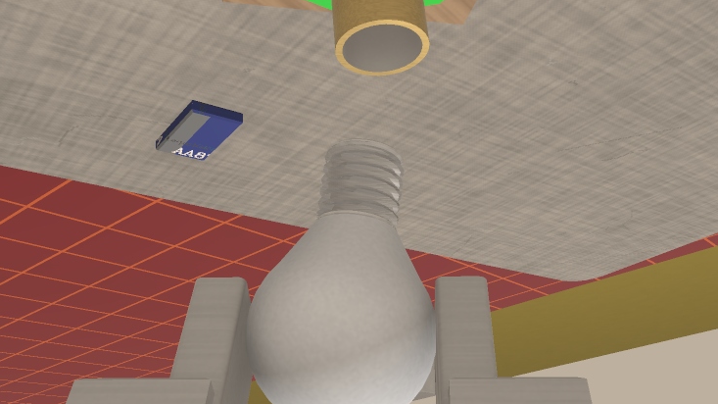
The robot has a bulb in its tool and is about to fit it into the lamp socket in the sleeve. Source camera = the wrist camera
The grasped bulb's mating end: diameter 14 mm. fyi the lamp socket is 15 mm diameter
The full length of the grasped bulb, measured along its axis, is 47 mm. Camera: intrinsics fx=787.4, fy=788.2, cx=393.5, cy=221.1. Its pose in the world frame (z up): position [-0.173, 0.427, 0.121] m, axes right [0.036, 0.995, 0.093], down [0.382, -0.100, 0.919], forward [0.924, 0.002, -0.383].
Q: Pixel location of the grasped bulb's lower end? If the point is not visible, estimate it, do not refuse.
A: (365, 156)
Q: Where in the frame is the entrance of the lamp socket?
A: (382, 49)
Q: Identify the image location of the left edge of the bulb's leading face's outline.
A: (327, 153)
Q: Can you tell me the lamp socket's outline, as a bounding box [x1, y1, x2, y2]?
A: [342, 24, 422, 72]
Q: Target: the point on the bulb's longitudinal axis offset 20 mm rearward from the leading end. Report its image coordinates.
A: (351, 264)
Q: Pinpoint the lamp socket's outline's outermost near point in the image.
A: (380, 24)
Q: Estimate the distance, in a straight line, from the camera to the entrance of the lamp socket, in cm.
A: 15.0 cm
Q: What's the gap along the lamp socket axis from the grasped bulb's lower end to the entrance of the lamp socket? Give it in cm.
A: 2.28 cm
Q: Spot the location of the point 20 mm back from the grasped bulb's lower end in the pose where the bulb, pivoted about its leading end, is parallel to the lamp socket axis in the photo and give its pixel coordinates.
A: (375, 264)
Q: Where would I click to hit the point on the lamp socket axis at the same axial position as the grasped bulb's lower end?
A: (393, 158)
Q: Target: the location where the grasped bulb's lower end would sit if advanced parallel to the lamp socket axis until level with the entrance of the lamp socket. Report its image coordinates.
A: (355, 46)
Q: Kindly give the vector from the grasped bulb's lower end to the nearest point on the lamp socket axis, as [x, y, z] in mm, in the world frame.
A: [1.7, 4.9, 0.0]
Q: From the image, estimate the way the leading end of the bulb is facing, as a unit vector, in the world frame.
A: [0.01, 0.20, -0.98]
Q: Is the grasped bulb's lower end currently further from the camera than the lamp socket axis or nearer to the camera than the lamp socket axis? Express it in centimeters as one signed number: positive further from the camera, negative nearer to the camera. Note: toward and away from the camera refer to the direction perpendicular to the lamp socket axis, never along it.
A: -0.16
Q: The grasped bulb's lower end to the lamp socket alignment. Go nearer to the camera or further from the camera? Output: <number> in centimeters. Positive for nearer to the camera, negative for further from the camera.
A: -0.16
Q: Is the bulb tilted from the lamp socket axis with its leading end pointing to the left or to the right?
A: Right
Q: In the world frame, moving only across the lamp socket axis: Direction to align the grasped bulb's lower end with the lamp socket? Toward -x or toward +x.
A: +x
